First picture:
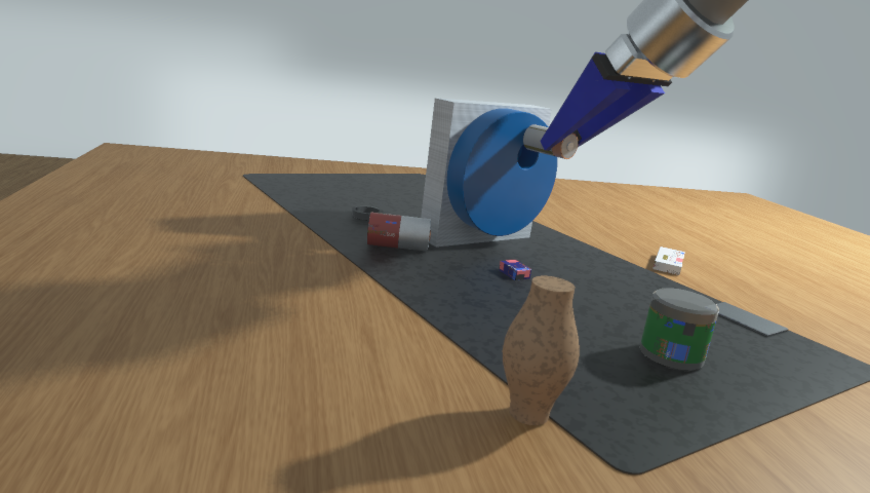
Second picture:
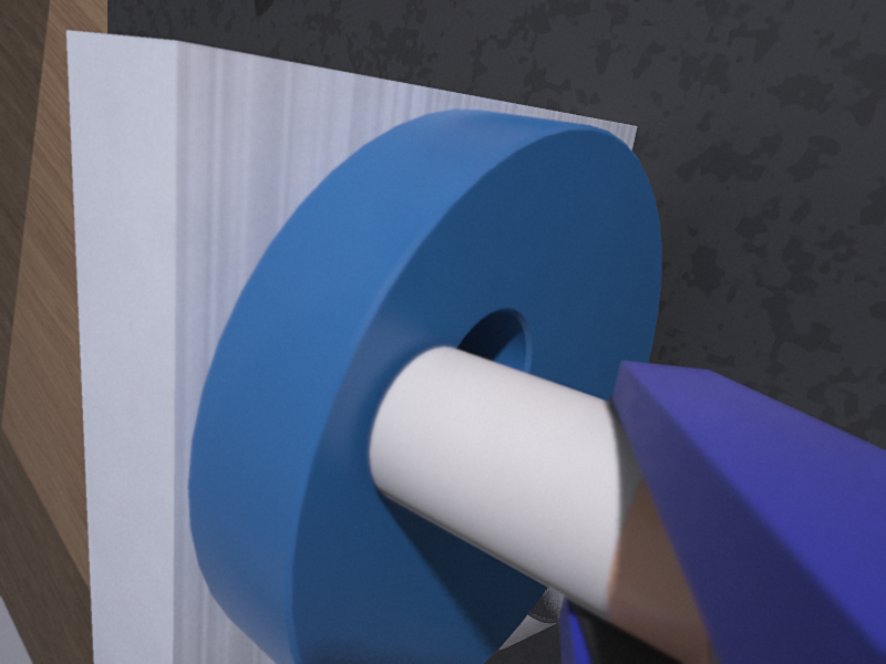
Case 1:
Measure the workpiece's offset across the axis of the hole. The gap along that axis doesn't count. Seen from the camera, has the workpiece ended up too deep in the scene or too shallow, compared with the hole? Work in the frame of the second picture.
Too shallow
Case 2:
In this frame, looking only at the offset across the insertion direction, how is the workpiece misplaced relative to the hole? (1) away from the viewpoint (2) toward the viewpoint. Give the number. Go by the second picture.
2
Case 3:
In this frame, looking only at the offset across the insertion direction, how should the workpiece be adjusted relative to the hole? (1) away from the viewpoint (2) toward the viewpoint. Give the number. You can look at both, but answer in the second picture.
1
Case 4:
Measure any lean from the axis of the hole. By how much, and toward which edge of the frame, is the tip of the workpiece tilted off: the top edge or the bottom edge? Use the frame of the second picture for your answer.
3° toward the bottom edge
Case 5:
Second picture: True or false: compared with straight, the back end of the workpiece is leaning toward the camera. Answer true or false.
true
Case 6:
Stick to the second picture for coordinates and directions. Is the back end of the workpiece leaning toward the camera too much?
Yes
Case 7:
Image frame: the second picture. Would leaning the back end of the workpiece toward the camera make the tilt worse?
Yes
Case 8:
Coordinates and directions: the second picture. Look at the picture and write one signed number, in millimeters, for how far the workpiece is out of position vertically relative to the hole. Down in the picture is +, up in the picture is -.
+10.2 mm
